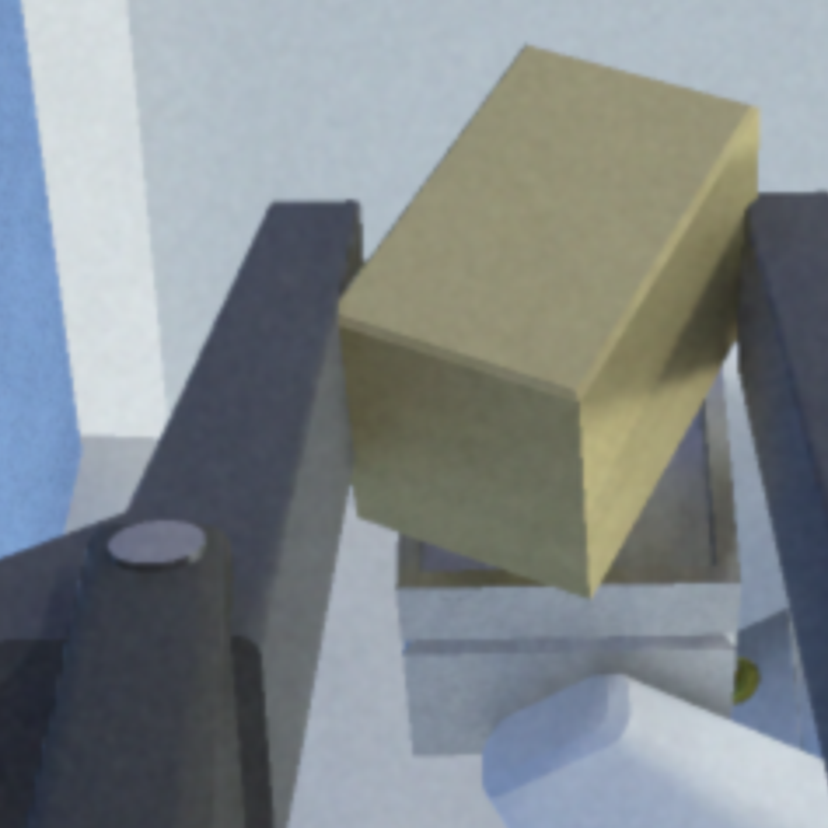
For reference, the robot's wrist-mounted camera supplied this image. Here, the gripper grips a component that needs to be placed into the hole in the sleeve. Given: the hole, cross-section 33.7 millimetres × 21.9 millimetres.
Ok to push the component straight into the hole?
Not yet. Roll the component 26.1° counterclockwise, as seen from its rear end. Shift the component 7 mm to the far side. Then slide it straight in.
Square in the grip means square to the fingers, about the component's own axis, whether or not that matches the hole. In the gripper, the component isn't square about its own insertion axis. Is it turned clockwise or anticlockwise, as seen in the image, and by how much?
clockwise, 26.1°
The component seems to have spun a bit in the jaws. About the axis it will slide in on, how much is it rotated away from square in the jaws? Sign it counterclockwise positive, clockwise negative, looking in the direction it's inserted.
-26.1°
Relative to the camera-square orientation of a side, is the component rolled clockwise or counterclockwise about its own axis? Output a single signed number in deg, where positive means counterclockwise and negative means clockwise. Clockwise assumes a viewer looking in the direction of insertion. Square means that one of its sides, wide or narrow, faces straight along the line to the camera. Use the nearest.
-27.9
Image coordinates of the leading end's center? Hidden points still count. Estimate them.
(563, 414)
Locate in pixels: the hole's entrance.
(564, 397)
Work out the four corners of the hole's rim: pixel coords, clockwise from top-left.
(428, 248), (692, 243), (717, 565), (418, 571)
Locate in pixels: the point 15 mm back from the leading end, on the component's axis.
(554, 272)
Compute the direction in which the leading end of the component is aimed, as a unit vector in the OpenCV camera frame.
[0.05, 0.67, 0.74]
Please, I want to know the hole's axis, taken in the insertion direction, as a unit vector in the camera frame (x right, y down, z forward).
[0.01, 0.67, 0.74]
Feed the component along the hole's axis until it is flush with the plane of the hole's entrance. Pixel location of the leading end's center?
(563, 462)
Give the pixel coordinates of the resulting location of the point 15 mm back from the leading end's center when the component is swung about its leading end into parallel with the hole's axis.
(561, 272)
